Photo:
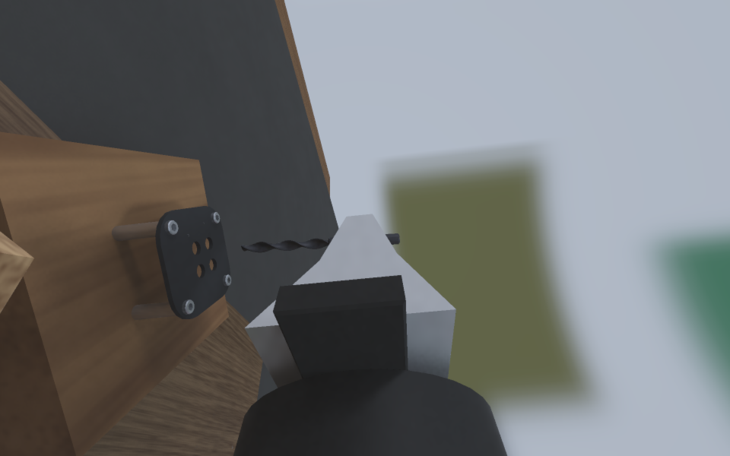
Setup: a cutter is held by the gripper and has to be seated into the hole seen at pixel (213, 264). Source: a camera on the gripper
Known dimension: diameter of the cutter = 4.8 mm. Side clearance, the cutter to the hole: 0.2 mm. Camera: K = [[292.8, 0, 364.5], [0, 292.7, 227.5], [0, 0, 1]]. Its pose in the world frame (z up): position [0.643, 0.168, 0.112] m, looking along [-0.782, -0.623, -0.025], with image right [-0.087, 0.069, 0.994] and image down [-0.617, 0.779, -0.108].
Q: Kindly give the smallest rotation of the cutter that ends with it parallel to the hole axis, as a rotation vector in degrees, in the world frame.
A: [1, 3, 0]

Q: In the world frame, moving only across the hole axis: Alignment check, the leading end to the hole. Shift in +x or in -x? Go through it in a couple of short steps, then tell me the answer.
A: Move down in the image ≈ 5.5 mm, along [-0.59, 0.81, 0.00]
Move away from the camera ≈ -9.8 mm, along [-0.81, -0.59, 0.00]
x: 5.5 × -0.59 + -9.8 × -0.81 = 4.7 mm
Answer: +x

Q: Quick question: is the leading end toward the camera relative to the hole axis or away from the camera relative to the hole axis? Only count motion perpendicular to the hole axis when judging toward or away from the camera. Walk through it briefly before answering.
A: Leading end at [243, 248], hole at [213, 264]
Gap along the axis ≈ 8.5 mm
Pushed straight in, it lands at [224, 250]
Its miss has a component of 12.3 px away from the camera
Scale that way ≈ 1.26 px/mm
Offset = 12.3 / 1.26 = 9.8 mm
Answer: Away

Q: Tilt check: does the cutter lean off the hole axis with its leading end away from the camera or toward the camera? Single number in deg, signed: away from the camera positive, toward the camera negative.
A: -1

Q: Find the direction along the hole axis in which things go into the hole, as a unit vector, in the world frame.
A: [0.00, 0.00, -1.00]

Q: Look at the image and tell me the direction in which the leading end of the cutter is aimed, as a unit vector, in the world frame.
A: [0.05, -0.02, -1.00]

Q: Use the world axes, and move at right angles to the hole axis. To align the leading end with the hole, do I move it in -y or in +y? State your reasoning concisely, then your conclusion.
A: Move down in the image ≈ 5.5 mm, along [-0.59, 0.81, 0.00]
Move away from the camera ≈ -9.8 mm, along [-0.81, -0.59, 0.00]
y: 5.5 × 0.81 + -9.8 × -0.59 = 10.2 mm
Answer: +y

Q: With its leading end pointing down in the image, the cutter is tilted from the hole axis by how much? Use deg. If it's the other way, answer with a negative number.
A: -3

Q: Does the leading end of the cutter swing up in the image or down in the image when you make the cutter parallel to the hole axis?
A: Down

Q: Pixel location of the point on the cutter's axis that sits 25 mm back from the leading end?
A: [300, 244]

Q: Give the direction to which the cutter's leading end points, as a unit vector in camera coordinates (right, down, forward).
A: [-1.00, 0.06, 0.00]
